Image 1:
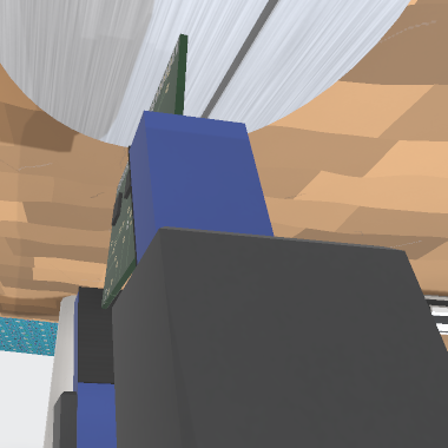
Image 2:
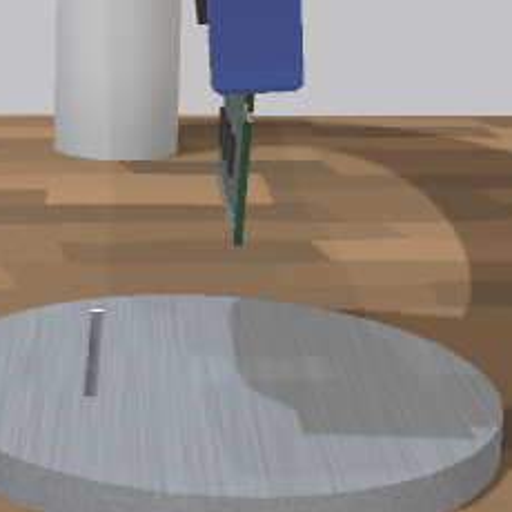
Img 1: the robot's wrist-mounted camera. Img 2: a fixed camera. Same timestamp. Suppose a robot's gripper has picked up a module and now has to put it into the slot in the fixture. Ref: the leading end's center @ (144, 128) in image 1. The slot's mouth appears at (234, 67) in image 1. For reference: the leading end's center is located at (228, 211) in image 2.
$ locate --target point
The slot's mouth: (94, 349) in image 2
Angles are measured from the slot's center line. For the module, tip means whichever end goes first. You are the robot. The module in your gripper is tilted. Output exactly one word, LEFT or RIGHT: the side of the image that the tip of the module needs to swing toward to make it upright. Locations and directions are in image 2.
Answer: RIGHT

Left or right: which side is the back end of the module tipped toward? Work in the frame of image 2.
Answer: Right

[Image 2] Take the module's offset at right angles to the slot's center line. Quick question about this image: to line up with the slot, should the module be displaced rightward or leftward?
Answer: It should be displaced leftward.
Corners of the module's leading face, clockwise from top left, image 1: (179, 35), (187, 37), (122, 186), (117, 185)
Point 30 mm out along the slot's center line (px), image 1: (239, 149)
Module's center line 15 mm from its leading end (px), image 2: (234, 136)
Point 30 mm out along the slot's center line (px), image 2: (97, 203)
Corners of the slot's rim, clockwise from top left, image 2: (92, 310), (102, 310), (97, 396), (84, 395)
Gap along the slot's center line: 29.2 mm
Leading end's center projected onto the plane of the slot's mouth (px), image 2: (223, 354)
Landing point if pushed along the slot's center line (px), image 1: (148, 48)

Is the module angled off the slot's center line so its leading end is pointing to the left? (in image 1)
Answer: No
